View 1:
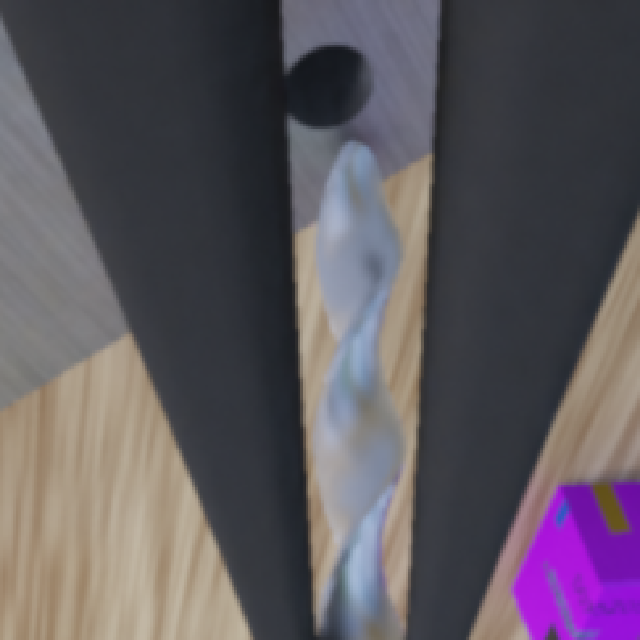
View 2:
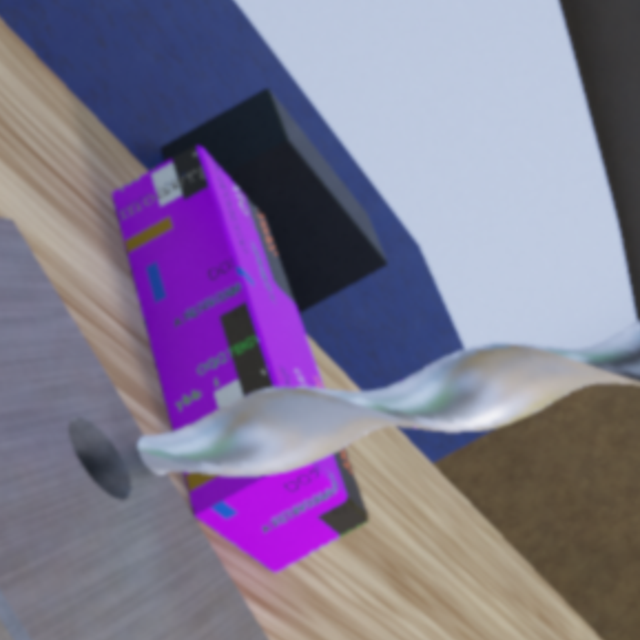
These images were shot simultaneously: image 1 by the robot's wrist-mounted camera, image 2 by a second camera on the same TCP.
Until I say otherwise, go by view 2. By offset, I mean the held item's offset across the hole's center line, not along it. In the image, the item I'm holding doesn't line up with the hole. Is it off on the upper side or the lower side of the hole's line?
lower
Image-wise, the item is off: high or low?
Low
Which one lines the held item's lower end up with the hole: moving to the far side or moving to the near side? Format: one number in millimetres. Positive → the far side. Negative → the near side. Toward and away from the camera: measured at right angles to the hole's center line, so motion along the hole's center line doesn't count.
-7.6
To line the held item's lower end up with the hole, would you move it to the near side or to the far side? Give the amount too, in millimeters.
near side, 7.6 mm
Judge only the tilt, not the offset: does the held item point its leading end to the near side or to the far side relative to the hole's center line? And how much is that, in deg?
near side, 2°
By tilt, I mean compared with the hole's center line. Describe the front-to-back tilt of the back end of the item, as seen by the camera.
Leaning away from the camera
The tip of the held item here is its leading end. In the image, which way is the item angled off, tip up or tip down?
Tip up
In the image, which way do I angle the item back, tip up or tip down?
Tip down
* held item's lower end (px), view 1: [360, 171]
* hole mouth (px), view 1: [328, 87]
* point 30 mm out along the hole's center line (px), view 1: [434, 368]
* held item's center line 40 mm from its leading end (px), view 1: [360, 628]
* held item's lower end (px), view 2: [154, 455]
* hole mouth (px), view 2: [100, 458]
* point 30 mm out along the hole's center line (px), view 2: [448, 265]
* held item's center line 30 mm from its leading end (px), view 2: [518, 380]
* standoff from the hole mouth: 0.8 mm
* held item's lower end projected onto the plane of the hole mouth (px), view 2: [145, 459]
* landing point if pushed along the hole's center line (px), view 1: [358, 165]
